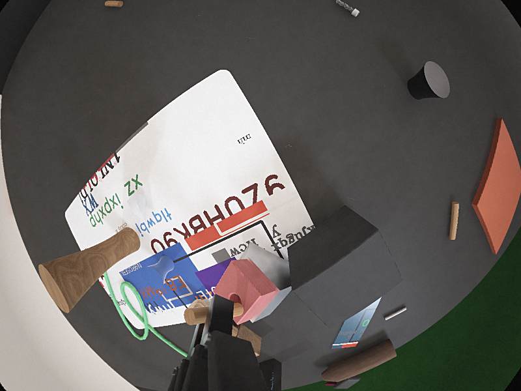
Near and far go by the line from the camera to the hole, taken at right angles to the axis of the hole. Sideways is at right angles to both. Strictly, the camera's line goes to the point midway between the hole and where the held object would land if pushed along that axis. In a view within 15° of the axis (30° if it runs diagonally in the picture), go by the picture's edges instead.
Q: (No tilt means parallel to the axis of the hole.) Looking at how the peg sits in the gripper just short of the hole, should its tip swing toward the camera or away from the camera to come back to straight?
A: Its tip should swing 10° toward the camera.

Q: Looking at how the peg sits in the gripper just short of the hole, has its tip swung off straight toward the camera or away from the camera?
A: Its tip has swung 10° away from the camera.

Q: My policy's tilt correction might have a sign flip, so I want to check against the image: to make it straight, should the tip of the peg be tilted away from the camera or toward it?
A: The tip should be tilted toward the camera.

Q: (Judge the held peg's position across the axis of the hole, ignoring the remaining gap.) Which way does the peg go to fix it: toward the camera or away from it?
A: Away from the camera, 2 mm.

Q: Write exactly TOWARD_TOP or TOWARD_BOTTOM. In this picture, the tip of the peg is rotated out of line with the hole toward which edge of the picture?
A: TOWARD_BOTTOM

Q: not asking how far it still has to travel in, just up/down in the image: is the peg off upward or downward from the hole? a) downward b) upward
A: a
